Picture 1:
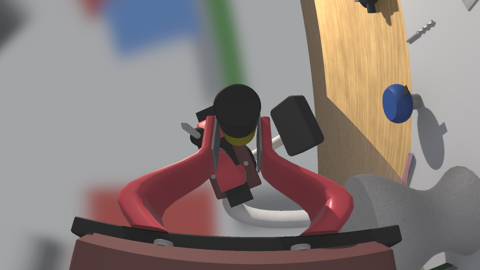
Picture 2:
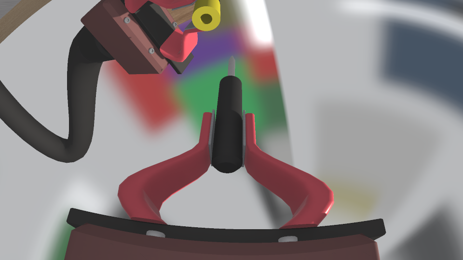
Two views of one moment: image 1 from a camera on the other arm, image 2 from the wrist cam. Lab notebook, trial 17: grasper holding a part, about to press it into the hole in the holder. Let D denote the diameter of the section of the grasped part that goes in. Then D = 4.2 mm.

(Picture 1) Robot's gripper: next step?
Swing the part's back end 6 degrees left and 2 degrees toward the top of the picture, pivoting on its tip. Shift the part 31.2 mm right and 4.0 mm toward the bottom of the picture. Then guide it straight in.
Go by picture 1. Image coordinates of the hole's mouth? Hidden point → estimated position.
(239, 129)
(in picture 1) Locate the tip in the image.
(181, 123)
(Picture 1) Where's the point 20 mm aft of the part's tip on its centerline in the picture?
(192, 132)
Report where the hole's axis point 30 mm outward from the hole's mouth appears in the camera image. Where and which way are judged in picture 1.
(239, 139)
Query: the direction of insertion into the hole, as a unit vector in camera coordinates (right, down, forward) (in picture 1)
[-0.01, -0.19, -0.98]
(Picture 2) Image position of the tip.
(232, 56)
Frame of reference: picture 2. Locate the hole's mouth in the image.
(206, 18)
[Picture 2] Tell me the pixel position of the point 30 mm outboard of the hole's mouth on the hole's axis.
(203, 45)
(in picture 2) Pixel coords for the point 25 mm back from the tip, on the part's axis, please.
(231, 77)
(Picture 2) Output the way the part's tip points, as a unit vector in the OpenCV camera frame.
[0.03, -0.75, 0.66]
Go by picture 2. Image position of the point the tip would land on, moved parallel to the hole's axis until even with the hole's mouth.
(232, 54)
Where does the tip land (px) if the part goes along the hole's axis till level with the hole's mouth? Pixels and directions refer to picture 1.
(180, 122)
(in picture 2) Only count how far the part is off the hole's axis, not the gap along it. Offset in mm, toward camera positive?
-27.3 mm
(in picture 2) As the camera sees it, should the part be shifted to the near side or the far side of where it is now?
the near side
